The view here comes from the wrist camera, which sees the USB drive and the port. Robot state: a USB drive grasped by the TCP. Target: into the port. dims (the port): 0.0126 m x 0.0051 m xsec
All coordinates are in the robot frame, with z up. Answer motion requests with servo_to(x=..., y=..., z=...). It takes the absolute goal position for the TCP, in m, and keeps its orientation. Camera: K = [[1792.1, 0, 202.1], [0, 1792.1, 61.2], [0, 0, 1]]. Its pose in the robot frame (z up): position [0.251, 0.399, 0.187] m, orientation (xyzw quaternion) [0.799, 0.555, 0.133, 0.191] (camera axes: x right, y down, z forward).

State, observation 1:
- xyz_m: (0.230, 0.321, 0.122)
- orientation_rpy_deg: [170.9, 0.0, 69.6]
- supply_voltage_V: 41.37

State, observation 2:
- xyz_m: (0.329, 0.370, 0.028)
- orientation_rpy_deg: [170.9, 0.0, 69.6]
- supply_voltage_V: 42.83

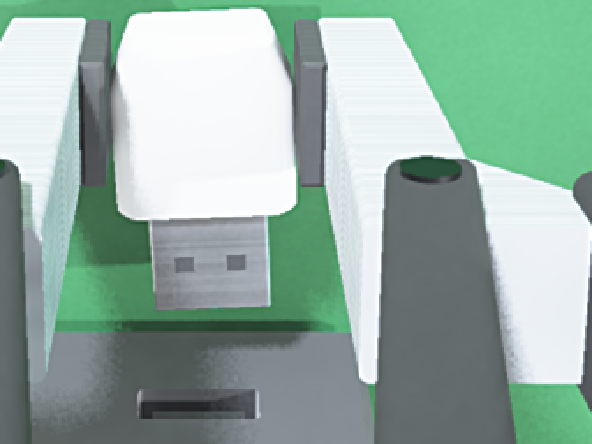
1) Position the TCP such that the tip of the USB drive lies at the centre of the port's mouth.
servo_to(x=0.338, y=0.365, z=0.033)
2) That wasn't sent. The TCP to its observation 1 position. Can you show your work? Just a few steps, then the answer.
Now at (0.329, 0.370, 0.028)
Move by (-0.099, -0.049, 0.094)
x: 0.329 - 0.099 = 0.230
y: 0.370 - 0.049 = 0.321
z: 0.028 + 0.094 = 0.122
Answer: servo_to(x=0.230, y=0.321, z=0.122)
